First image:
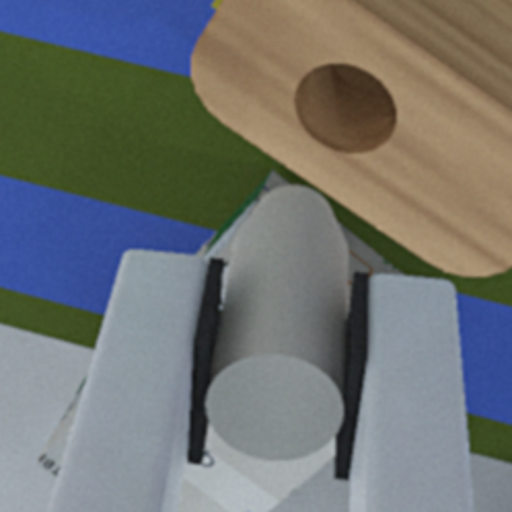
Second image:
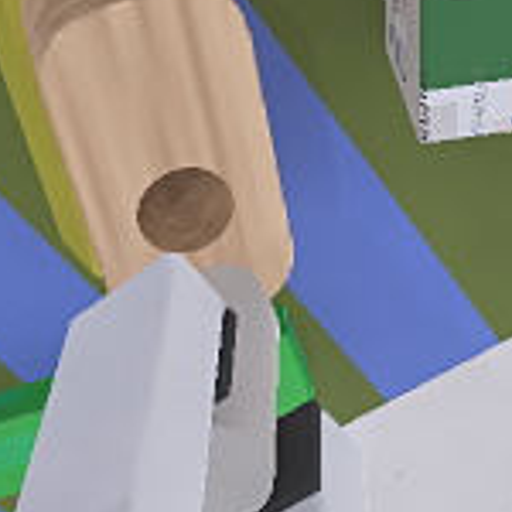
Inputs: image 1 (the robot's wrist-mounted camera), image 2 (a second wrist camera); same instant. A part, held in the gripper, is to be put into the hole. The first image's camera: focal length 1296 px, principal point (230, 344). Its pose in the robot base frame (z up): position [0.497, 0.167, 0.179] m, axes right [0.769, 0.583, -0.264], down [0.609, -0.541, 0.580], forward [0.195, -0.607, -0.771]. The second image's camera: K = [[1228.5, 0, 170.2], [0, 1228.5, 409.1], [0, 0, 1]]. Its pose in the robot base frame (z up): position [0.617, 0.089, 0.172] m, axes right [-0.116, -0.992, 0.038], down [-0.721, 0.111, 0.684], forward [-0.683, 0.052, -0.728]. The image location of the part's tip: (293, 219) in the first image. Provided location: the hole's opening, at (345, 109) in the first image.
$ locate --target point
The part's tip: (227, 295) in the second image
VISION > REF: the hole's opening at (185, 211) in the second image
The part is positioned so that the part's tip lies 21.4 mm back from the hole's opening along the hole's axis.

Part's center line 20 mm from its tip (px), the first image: (283, 317)
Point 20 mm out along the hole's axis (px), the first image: (296, 204)
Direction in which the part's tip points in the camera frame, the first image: [0.09, -0.59, 0.80]
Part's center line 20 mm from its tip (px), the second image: (217, 389)
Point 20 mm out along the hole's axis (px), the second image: (218, 295)
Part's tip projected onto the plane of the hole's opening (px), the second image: (190, 205)
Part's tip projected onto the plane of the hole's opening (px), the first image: (345, 117)
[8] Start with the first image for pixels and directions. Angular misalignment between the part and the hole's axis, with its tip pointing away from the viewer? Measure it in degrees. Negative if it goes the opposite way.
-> 14
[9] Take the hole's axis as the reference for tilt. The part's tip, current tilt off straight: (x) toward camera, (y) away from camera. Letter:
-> y
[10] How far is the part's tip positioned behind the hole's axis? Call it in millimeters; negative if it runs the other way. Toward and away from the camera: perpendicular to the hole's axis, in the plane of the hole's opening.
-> 1.0
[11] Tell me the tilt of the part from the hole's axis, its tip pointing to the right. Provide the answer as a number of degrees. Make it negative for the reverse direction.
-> -11
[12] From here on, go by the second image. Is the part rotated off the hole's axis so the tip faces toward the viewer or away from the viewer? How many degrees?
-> 10° away
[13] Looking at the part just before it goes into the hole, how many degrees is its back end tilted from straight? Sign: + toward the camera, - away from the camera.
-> +10°
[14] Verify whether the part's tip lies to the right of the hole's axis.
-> Yes
